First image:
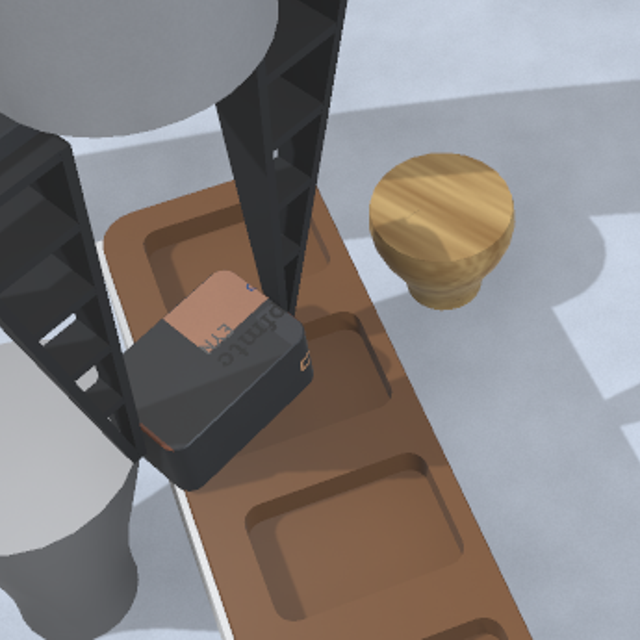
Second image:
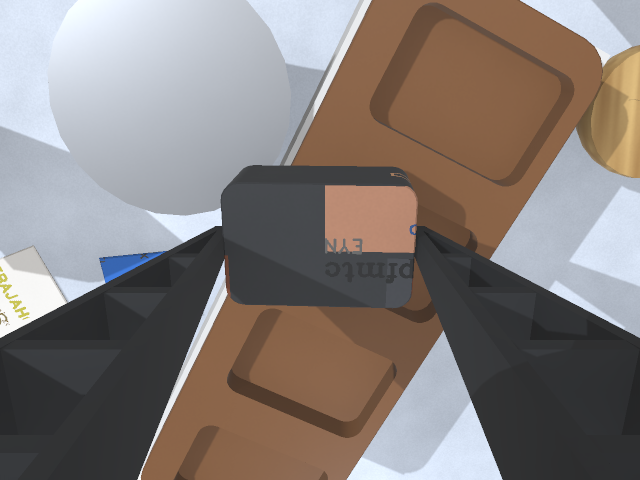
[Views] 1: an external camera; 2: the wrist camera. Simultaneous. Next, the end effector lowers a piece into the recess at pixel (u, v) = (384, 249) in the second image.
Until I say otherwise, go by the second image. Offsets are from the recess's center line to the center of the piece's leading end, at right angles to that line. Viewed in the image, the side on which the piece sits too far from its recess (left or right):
Left
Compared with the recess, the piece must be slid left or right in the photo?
Right
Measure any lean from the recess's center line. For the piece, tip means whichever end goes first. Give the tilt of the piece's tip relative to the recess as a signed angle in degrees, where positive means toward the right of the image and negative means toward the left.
+3°
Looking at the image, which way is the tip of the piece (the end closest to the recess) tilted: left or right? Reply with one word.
right
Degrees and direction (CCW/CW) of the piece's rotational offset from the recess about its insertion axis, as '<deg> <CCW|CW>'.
27 CCW
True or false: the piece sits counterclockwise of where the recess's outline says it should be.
True.
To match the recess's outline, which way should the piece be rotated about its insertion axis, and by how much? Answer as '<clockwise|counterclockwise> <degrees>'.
clockwise 27
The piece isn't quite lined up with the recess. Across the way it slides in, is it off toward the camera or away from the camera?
toward
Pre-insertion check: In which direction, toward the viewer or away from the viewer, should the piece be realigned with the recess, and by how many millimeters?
Away from the viewer, 13 mm
